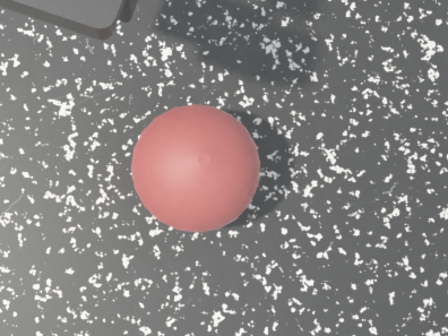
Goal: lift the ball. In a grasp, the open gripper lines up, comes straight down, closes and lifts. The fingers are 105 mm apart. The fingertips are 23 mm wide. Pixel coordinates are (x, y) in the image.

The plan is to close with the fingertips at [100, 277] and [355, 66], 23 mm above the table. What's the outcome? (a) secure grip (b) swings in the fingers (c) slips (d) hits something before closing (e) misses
a
